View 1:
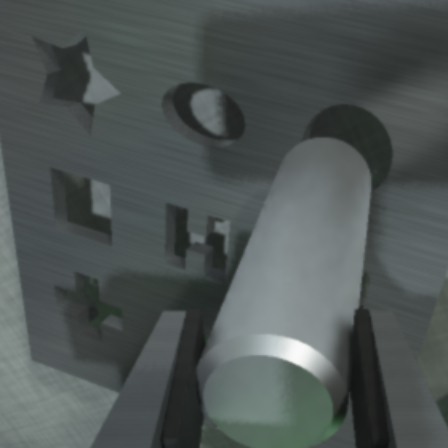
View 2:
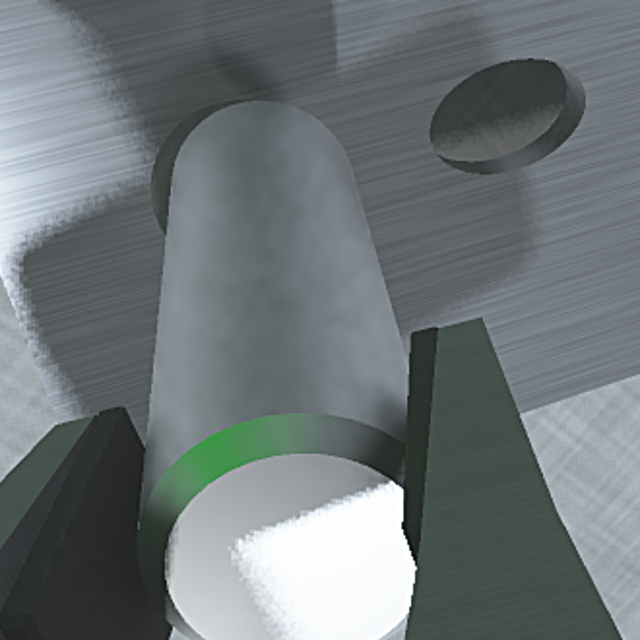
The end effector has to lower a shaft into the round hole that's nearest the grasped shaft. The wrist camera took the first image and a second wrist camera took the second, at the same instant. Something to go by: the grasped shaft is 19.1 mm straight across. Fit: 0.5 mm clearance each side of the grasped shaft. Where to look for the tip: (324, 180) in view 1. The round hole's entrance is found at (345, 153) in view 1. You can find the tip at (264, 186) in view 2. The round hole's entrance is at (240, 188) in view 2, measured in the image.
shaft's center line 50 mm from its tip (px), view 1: (288, 322)
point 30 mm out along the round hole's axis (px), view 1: (299, 203)
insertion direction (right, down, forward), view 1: [0.34, -0.52, 0.78]
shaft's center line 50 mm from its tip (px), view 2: (286, 420)
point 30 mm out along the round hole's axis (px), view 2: (312, 289)
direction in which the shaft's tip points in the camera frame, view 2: [-0.17, -0.53, 0.83]
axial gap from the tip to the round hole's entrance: 9.5 mm
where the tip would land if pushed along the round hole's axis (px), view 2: (243, 159)
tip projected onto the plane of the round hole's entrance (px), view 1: (337, 166)
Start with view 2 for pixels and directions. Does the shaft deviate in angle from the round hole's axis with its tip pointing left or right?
right
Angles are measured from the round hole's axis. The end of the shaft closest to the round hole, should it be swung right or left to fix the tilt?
It should be swung left.
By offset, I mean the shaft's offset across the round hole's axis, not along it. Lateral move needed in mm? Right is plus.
-0.7 mm
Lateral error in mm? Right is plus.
0.7 mm
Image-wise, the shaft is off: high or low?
High
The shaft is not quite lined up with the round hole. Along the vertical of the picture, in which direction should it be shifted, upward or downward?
Downward
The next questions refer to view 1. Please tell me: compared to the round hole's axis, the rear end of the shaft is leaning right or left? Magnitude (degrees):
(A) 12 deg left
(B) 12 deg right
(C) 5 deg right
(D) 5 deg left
B
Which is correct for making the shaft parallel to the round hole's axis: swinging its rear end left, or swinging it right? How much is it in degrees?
left, 12 deg
